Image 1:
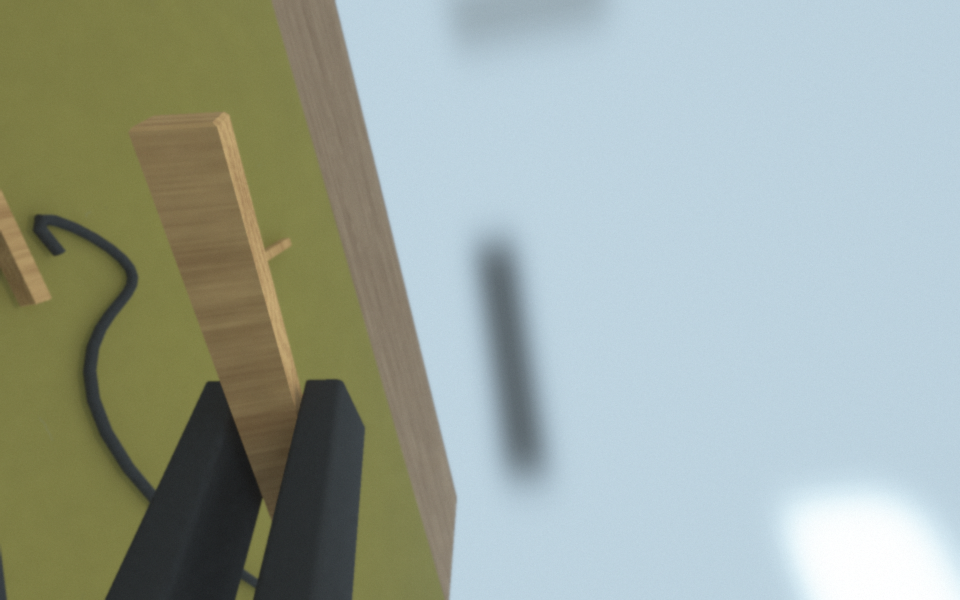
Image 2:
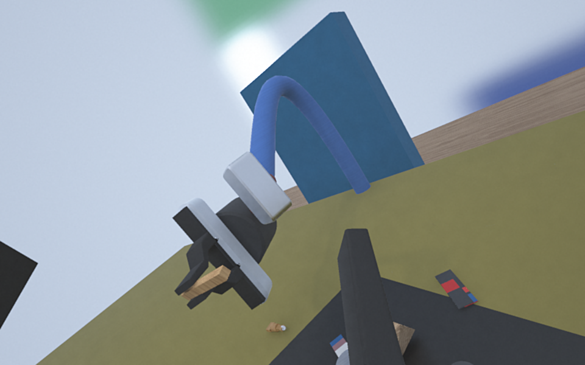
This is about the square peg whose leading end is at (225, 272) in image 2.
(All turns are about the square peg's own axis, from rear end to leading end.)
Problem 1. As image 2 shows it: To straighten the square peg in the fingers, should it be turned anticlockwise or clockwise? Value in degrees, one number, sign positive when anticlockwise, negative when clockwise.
-16
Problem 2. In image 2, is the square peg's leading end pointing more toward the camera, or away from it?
toward
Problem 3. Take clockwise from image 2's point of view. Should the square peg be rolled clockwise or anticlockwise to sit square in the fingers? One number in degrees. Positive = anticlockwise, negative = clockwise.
-16
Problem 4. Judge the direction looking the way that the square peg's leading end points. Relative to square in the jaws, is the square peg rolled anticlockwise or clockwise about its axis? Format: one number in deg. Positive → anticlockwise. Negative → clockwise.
-16
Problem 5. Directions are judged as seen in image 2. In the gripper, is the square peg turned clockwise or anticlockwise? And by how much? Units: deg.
anticlockwise, 16 deg
